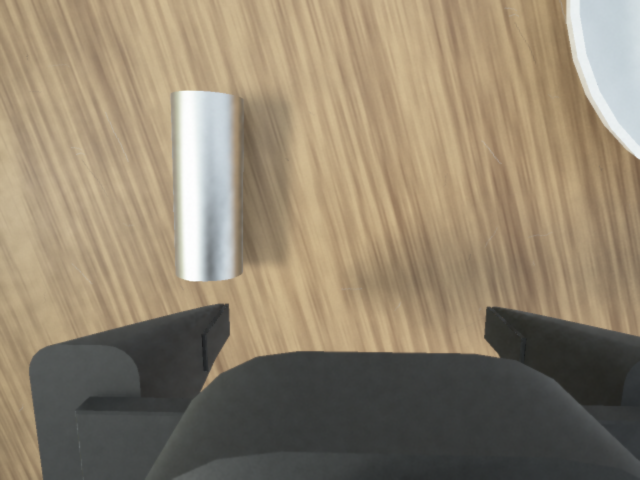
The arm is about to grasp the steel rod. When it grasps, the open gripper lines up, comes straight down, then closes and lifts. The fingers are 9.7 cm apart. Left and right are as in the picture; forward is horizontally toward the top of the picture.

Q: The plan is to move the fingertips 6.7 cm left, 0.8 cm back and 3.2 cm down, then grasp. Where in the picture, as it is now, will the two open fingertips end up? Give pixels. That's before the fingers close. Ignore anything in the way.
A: (106, 308) and (312, 311)

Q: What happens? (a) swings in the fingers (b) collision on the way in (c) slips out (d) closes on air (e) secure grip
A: d

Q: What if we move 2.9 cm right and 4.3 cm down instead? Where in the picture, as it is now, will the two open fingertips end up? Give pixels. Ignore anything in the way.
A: (310, 287) and (512, 289)

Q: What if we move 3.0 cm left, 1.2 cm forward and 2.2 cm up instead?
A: (121, 309) and (418, 312)

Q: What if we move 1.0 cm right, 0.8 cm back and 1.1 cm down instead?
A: (262, 326) and (498, 330)

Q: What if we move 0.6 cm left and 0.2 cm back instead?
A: (215, 323) and (469, 327)
